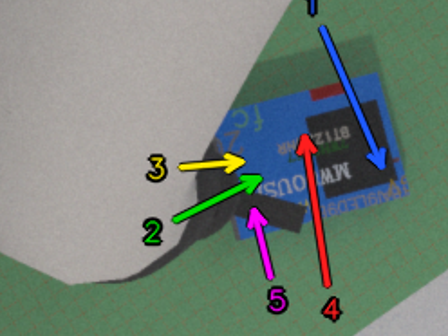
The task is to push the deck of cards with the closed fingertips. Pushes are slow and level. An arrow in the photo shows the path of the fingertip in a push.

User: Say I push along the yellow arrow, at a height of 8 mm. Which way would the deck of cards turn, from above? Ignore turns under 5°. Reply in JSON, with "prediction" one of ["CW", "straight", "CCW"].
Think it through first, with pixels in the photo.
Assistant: The push goes from (181, 167) to (241, 161).
In the photo, it goes mostly right.
The center of mass is at (307, 155).
The push's line passes through the center of mass.
Pushing right, through the center of mass, slides it with almost no turn.
Answer: {"prediction": "straight"}
